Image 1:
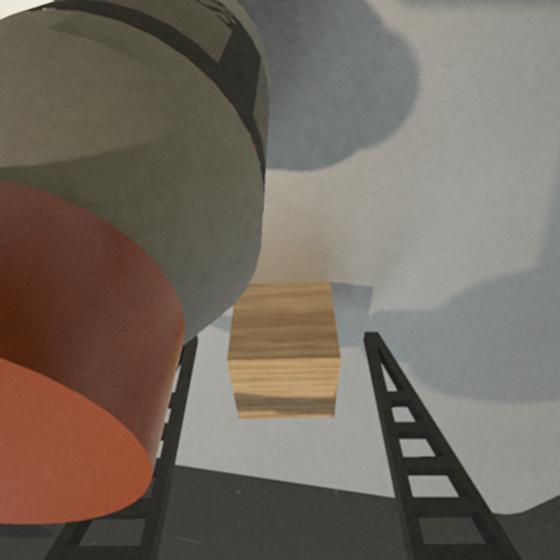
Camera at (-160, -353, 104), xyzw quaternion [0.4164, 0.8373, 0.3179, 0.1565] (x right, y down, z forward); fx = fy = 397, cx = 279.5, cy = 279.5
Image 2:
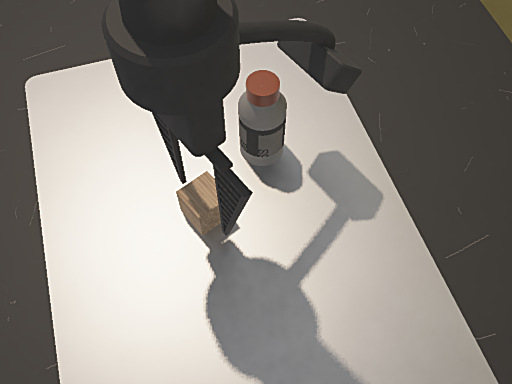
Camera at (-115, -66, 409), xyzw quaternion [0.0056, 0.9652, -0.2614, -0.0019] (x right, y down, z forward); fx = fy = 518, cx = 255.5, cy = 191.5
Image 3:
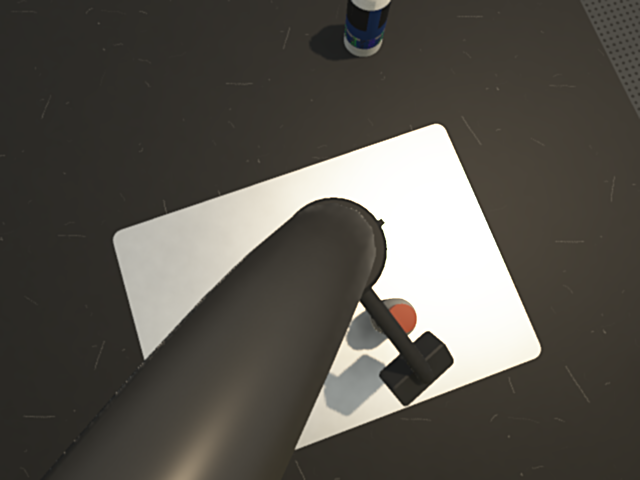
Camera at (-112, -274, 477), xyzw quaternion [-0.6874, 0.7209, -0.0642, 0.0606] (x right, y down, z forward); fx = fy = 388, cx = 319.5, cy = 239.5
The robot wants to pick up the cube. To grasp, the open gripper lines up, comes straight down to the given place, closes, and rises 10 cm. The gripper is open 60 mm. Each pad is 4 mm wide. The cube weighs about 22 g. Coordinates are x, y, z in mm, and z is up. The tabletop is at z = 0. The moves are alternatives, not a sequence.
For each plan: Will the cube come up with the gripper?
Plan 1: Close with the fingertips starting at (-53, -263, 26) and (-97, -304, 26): Yes
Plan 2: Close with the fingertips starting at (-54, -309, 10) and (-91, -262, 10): Yes
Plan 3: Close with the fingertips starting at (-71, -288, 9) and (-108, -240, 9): No
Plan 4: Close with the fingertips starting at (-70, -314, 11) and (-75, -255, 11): Yes
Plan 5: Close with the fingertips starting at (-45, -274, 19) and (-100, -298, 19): Yes
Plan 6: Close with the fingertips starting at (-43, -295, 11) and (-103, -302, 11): No
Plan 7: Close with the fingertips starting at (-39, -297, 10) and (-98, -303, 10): No
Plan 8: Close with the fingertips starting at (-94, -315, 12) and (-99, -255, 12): No
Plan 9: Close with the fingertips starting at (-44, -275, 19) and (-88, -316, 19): Yes
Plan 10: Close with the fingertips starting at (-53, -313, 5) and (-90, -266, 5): Yes
